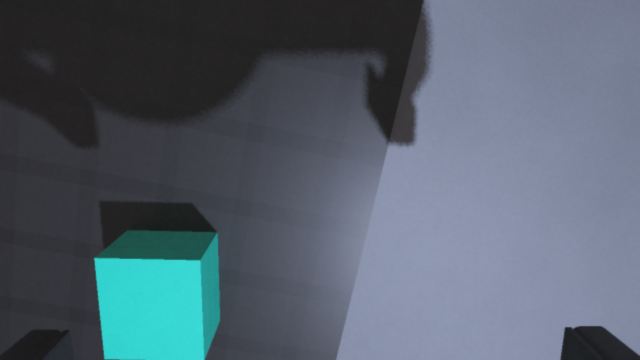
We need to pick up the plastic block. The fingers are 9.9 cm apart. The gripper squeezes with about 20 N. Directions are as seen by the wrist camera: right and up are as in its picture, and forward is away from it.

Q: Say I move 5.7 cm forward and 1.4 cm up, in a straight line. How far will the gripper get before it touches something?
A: About 5.4 cm
